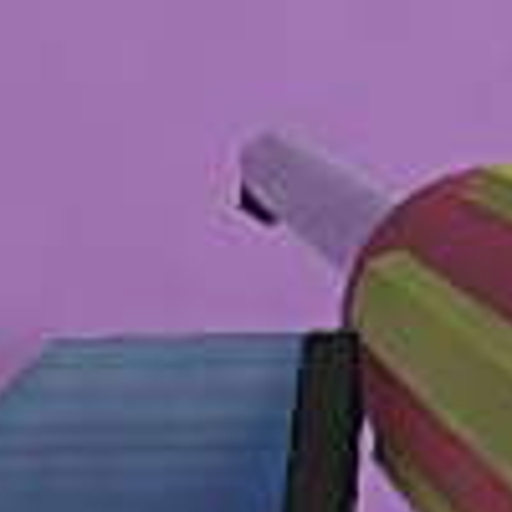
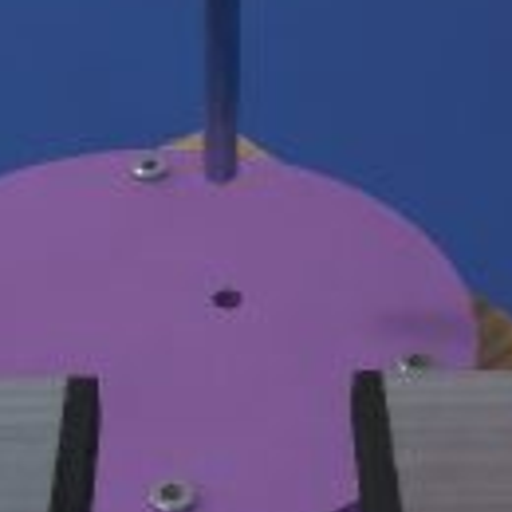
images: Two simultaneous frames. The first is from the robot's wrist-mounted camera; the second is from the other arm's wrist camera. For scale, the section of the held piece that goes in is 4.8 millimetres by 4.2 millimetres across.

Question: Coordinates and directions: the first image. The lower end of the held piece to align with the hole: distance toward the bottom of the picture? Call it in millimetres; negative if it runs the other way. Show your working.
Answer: Tip at (271, 164), hole at (269, 193)
Gap along the axis ≈ 24.3 mm
Pushed straight in, it lands at (238, 141)
Its miss has a component of 52.6 px toward the top of the picture
Scale that way ≈ 13.25 px/mm
Offset = 52.6 / 13.25 = 4.0 mm
Final answer: 4.0
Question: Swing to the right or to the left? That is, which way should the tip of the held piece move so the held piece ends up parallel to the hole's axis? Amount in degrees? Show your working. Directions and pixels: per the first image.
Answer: Tip at (271, 164)
50 mm back along its center line: (372, 236)
If it were straight, that would be at (372, 236)
The difference has a component of 0.0 px to the right
At about 19.66 px/mm, that's 0.0 / 19.66 = 0.0 mm
Its rear end leans asin(0.0 / 50) = 0° that way
Final answer: 0 deg
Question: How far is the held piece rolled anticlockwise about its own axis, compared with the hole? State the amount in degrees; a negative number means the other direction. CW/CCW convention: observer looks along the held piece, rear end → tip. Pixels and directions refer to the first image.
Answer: 6
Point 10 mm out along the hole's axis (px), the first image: (283, 204)
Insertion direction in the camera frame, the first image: [-0.21, -0.02, 0.98]
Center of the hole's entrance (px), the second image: (228, 299)
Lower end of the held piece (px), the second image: (220, 176)
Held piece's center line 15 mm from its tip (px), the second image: (221, 80)
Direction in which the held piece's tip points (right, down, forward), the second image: [-0.01, 0.84, 0.55]
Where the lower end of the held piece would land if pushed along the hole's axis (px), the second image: (219, 317)
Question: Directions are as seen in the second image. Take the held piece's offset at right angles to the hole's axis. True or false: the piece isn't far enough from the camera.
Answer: True
